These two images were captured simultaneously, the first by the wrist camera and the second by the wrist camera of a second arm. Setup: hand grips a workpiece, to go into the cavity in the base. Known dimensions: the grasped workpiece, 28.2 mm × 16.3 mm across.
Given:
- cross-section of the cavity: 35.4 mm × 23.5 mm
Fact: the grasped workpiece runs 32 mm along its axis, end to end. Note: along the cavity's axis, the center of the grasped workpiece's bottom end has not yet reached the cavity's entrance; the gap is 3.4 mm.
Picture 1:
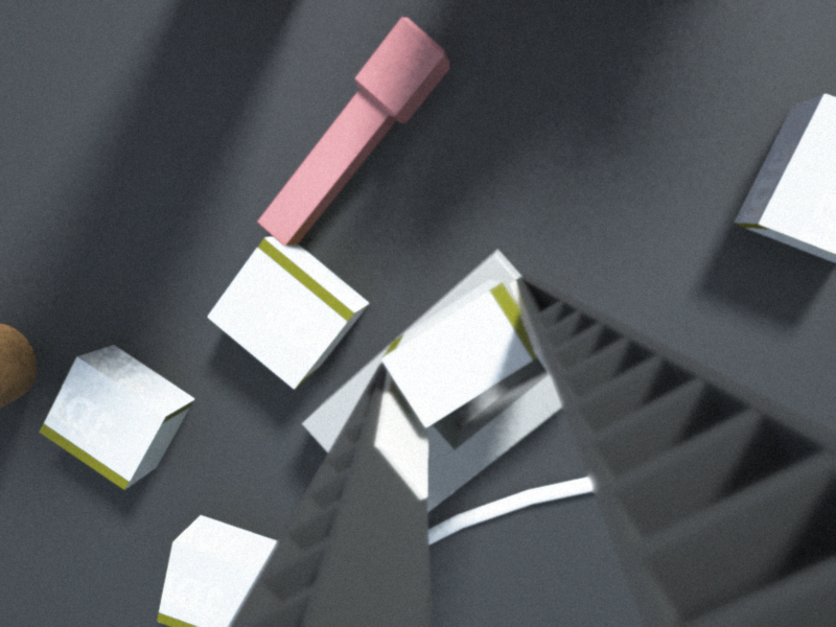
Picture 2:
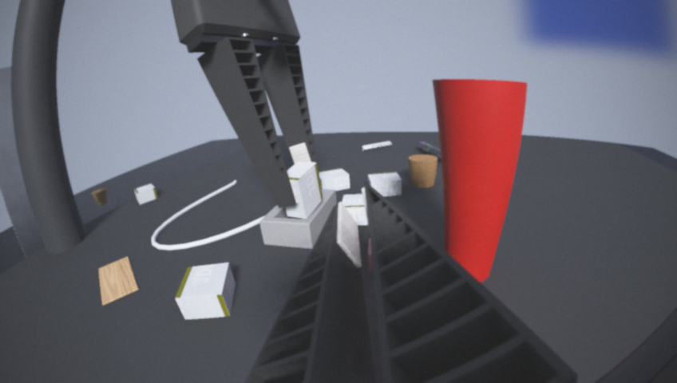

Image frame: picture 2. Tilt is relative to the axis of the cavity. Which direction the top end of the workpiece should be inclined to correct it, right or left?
It should be inclined to the right.
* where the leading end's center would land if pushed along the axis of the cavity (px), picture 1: [459, 335]
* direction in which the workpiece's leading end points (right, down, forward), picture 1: [0.03, -0.06, 1.00]
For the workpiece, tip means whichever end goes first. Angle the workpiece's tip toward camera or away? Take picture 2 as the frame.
toward
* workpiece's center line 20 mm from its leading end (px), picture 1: [461, 348]
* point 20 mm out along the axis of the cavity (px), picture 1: [469, 398]
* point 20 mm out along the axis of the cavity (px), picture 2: [292, 185]
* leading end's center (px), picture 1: [458, 338]
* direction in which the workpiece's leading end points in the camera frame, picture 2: [0.13, 0.87, 0.48]
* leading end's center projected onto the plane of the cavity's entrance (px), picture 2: [306, 211]
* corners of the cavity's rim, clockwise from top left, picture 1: [395, 384], [497, 296], [559, 366], [454, 450]
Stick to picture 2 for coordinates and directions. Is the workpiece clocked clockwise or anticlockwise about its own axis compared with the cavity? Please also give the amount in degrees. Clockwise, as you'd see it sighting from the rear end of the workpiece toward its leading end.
9.1° clockwise
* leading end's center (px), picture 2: [305, 207]
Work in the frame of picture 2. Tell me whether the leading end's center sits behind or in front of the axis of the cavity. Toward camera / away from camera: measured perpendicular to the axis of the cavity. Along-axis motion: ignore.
in front
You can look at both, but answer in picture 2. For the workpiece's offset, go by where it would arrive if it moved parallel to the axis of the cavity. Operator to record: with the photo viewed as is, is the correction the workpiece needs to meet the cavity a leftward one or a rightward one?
Leftward
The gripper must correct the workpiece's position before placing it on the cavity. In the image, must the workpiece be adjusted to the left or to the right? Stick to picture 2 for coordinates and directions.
To the left
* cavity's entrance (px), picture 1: [475, 375]
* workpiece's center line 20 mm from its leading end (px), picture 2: [300, 184]
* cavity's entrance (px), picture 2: [296, 208]
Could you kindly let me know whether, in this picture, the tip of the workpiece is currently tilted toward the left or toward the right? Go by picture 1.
The tip is tilted toward the left.
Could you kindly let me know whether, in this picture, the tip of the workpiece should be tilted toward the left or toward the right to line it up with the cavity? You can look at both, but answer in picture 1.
The tip should be tilted toward the right.
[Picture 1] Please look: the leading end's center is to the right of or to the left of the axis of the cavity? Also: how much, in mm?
4 mm left
